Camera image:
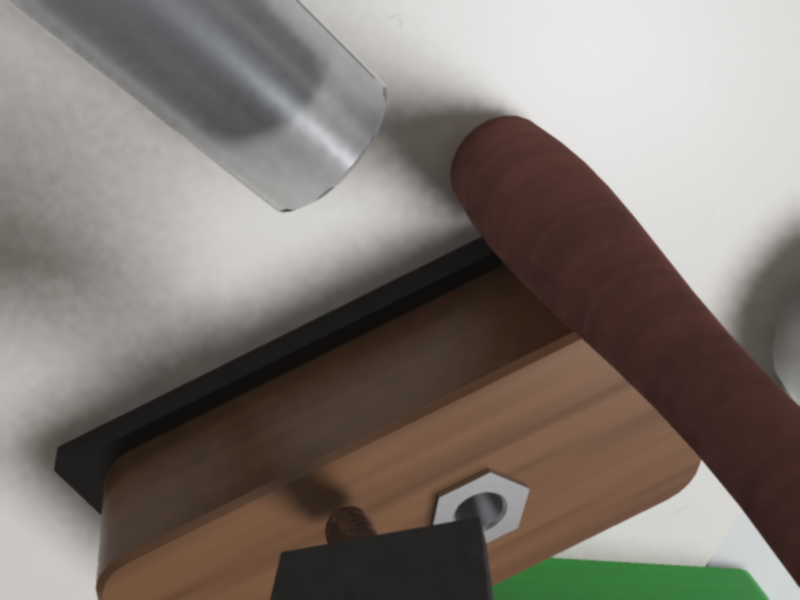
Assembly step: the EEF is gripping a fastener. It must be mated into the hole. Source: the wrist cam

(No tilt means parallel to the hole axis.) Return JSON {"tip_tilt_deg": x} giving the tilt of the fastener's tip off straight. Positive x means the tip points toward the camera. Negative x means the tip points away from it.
{"tip_tilt_deg": -29}
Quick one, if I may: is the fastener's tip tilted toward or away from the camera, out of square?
Away
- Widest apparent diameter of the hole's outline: 51 px
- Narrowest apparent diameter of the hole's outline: 33 px
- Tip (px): (348, 529)
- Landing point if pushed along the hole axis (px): (344, 513)
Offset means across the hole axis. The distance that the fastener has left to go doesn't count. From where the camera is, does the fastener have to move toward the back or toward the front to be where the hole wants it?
back
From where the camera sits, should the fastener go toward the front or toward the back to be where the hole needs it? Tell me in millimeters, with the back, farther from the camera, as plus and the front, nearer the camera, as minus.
+12.1 mm
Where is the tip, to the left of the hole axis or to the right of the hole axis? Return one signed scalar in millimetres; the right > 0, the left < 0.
-21.5
